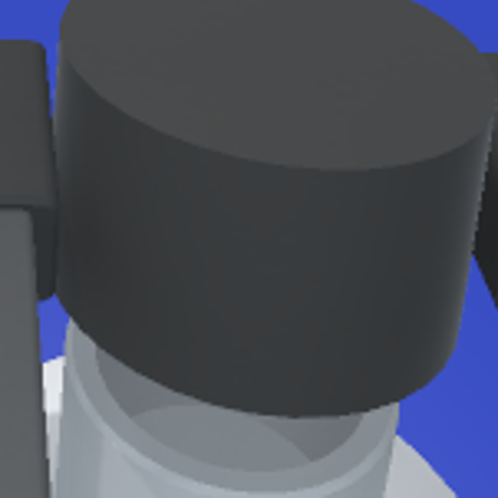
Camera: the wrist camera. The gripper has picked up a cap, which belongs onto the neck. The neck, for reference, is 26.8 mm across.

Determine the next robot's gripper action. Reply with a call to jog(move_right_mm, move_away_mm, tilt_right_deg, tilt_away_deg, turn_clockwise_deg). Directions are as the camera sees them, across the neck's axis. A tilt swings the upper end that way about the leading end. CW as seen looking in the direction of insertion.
jog(-0.4, -0.2, 0, -7, 0)

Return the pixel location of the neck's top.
[229, 356]

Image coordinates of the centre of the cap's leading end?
[245, 272]

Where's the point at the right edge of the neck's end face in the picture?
[393, 394]

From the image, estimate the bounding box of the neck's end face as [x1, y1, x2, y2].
[72, 244, 392, 492]

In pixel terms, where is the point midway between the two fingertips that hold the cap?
[234, 91]

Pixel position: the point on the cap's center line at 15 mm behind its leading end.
[265, 105]

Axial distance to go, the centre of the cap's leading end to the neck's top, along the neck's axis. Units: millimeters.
8.8 mm

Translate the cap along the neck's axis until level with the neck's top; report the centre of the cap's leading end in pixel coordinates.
[235, 356]

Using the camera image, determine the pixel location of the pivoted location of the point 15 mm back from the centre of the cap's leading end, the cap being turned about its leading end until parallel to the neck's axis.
[264, 118]
